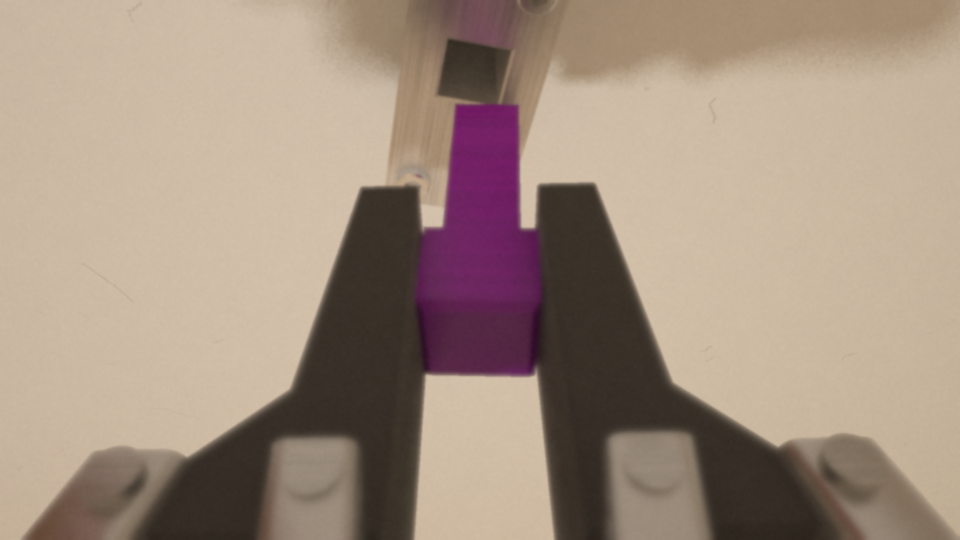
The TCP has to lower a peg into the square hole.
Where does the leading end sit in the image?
(487, 131)
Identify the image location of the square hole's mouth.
(473, 74)
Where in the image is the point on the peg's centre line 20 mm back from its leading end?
(484, 206)
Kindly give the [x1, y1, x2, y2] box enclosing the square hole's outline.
[437, 39, 512, 107]
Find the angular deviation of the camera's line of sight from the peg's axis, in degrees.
34
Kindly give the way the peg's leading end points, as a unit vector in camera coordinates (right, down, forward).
[0.03, -0.72, 0.70]
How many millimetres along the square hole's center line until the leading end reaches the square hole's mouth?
7.0 mm
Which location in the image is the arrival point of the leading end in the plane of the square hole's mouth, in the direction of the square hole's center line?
(486, 108)
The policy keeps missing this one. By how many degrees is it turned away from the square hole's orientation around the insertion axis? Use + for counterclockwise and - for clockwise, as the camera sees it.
12°
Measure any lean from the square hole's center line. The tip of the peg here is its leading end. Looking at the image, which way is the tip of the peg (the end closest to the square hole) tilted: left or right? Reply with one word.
right
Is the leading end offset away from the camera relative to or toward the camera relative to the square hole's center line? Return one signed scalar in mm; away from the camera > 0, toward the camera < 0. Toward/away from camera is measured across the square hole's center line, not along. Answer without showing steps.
+6.8
